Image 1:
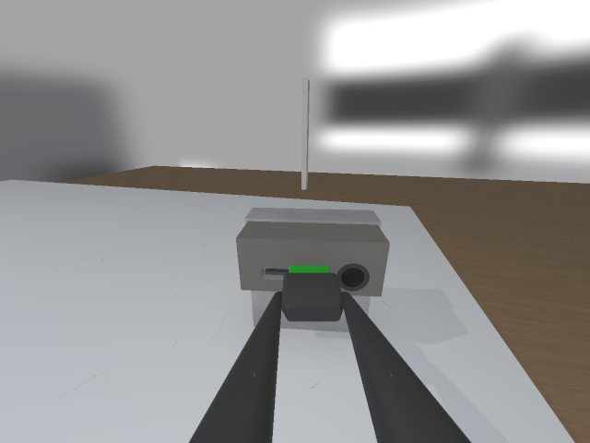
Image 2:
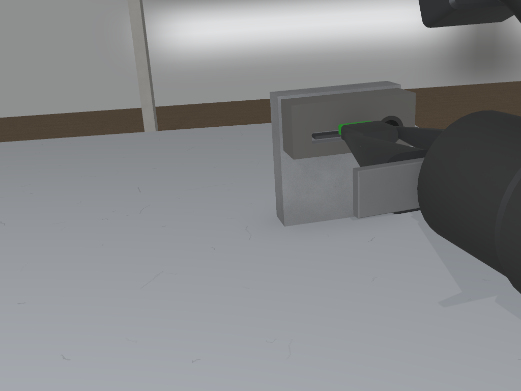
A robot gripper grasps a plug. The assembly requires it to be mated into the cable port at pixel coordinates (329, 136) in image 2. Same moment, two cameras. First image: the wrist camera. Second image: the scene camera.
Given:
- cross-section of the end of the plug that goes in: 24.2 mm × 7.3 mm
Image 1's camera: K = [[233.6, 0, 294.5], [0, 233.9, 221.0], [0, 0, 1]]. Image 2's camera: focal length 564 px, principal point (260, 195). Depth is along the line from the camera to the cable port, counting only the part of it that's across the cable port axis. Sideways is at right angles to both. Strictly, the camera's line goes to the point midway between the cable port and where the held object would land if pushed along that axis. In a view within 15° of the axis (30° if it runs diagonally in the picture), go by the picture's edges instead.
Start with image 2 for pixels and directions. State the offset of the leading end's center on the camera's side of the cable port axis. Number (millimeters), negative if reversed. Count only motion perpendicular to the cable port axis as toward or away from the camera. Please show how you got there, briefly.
Image 2: leading end at (354, 127), cable port at (329, 136)
Image 1: leading end at (309, 270), cable port at (280, 274)
Let g be the gap along the axis, d the offset away from image 2's camera, and s the offset downward in image 2
s ≈ -13.8 mm
In image 2 it looks 11.2 mm out along the axis: 0.38 g + 0.92 d + 0.04 s = 11.2
In image 1 it looks -6.4 mm out along the axis: 0.57 g + 0.29 d + 0.77 s = -6.4
Solving: g = 1.2 mm, d = 12.3 mm
Final answer: -12.3
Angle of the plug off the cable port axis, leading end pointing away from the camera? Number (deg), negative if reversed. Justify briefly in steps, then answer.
If it were straight, the plug would be seen about 24° from end-on
It's seen about 28° from end-on
Its tail end leans 28 - 24 = 4° farther from the camera, so its leading end points closer to the camera
Final answer: -4
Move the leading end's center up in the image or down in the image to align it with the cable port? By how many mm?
Down, 13.8 mm
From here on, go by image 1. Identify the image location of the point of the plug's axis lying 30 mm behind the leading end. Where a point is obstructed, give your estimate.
(312, 304)
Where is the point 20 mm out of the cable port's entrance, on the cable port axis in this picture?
(275, 295)
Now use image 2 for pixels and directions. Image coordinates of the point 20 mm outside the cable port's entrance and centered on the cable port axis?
(339, 143)
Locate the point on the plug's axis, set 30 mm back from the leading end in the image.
(375, 136)
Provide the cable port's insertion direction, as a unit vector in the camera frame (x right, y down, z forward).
[-0.21, -0.30, 0.93]
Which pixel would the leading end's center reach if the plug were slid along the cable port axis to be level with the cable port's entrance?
(354, 127)
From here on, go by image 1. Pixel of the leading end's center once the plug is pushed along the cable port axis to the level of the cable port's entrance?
(309, 269)
